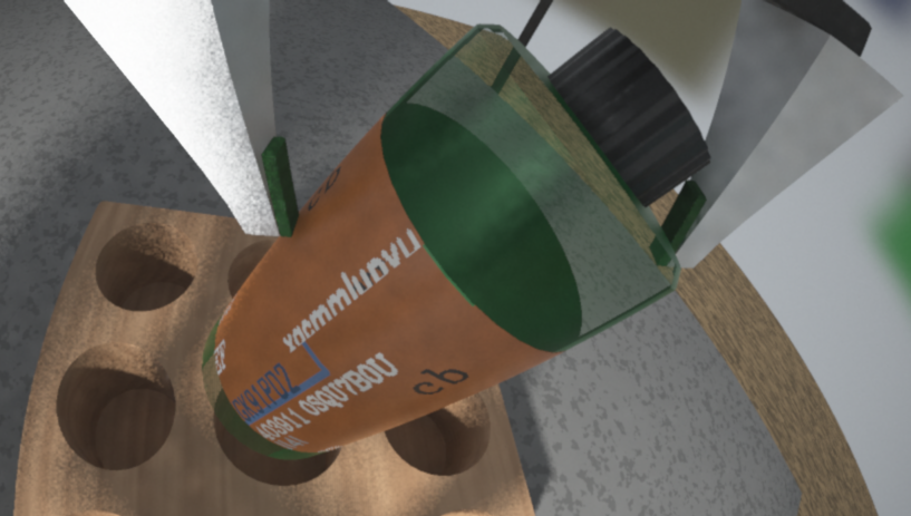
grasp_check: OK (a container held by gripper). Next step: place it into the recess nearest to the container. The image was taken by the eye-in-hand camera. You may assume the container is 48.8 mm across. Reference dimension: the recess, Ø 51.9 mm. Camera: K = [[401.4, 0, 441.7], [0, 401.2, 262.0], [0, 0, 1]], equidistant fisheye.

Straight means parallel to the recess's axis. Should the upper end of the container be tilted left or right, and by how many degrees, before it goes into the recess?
Left, 20 degrees

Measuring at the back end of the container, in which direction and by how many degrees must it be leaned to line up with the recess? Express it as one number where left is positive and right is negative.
+20°

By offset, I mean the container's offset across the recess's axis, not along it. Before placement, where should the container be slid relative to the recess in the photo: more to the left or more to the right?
It should be slid more to the right.

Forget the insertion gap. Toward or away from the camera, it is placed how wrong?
Too much toward the camera

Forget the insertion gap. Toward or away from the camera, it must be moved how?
Away from the camera

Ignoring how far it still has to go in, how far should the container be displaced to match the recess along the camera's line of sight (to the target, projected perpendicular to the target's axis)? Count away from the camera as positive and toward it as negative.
+0.9 mm
